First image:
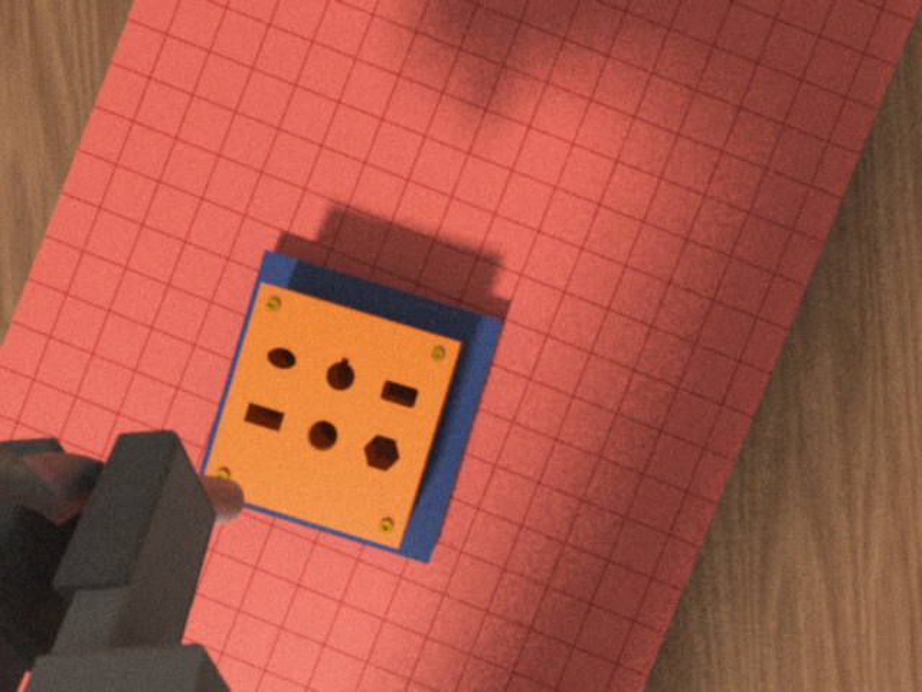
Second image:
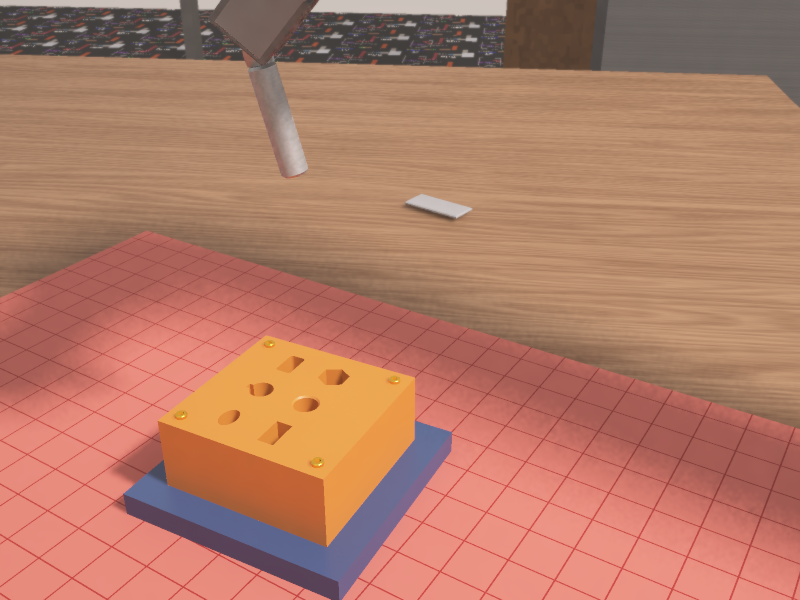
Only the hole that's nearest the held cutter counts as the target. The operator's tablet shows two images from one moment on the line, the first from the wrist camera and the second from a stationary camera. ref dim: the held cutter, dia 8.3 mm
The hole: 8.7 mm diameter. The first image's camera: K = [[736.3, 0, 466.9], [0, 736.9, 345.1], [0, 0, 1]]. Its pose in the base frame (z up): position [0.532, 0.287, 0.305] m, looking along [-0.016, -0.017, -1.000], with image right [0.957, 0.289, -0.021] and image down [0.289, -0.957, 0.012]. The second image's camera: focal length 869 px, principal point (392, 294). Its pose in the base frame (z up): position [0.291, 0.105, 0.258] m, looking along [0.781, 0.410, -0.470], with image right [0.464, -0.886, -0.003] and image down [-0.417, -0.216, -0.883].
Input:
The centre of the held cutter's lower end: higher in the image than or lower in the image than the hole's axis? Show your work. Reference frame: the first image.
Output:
Leading end at (223, 500), hole at (322, 435)
Gap along the axis ≈ 83.3 mm
Pushed straight in, it lands at (321, 439)
Its miss has a component of 4.3 px toward the bottom of the picture
Scale that way ≈ 3.32 px/mm
Offset = 4.3 / 3.32 = 1.3 mm
So: Lower

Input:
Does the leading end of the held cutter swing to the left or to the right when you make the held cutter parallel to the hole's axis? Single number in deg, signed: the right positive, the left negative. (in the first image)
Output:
0

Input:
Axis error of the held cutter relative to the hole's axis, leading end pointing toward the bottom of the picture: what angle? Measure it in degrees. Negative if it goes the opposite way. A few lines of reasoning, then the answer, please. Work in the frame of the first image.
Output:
Leading end at (223, 500)
50 mm back along its center line: (80, 489)
If it were straight, that would be at (77, 593)
The difference has a component of 100.6 px toward the top of the picture
At about 8.24 px/mm, that's 100.6 / 8.24 = 12.2 mm
Its back end leans asin(12.2 / 50) = 14° that way, so its leading end points toward the bottom of the picture
So: 14

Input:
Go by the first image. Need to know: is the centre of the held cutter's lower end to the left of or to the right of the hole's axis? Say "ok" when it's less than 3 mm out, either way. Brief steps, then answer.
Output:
Leading end at (223, 500), hole at (322, 435)
Gap along the axis ≈ 83.3 mm
Pushed straight in, it lands at (321, 439)
Its miss has a component of 1.8 px to the left
Scale that way ≈ 3.31 px/mm
Offset = 1.8 / 3.31 = 0.5 mm
So: ok
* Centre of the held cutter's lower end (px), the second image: (295, 174)
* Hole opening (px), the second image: (305, 403)
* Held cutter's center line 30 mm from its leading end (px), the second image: (264, 75)
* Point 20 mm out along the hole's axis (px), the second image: (302, 354)
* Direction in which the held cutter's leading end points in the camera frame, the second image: [0.24, 0.87, 0.42]
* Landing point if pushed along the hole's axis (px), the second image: (308, 404)

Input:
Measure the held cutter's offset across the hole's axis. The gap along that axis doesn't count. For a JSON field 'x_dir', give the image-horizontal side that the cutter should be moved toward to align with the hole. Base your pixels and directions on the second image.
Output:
left
